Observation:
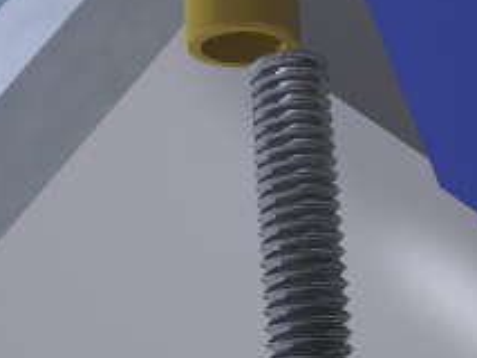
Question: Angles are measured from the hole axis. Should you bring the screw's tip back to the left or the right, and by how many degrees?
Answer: The right, 2°
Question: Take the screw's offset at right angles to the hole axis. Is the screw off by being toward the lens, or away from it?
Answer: Away from the lens, 1.6 mm.
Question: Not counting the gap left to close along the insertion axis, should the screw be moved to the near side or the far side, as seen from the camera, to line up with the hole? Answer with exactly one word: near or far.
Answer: near
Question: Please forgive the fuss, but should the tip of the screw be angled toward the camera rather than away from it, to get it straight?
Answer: Yes
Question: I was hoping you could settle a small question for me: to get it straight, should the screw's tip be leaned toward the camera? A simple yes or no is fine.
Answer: Yes
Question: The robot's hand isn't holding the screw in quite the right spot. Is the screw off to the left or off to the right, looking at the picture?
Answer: It's off to the right.
